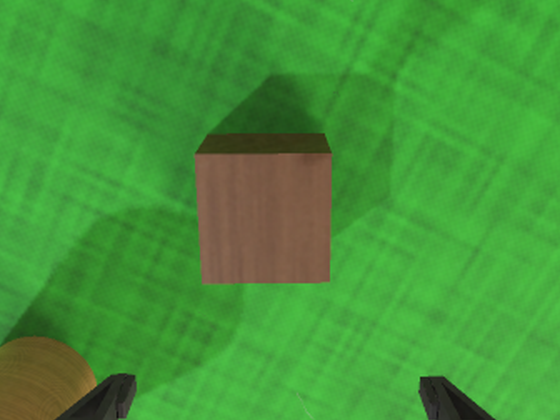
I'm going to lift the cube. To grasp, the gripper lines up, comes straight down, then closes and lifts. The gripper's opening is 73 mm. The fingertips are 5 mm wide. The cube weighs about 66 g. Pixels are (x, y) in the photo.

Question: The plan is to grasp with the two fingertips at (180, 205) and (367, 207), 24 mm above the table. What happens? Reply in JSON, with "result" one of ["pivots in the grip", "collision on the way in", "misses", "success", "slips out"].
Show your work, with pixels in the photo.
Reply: Way in: clear.
The fingers overlap it by 23 mm from their tips.
Width at the pads: 47 mm
Once gripped, the pads press on it head-on.
Weight: about 66 g
Center of mass: (266, 205), 1 mm horizontally from the middle of where it's gripped
The pads can hold that.
Answer: {"result": "success"}
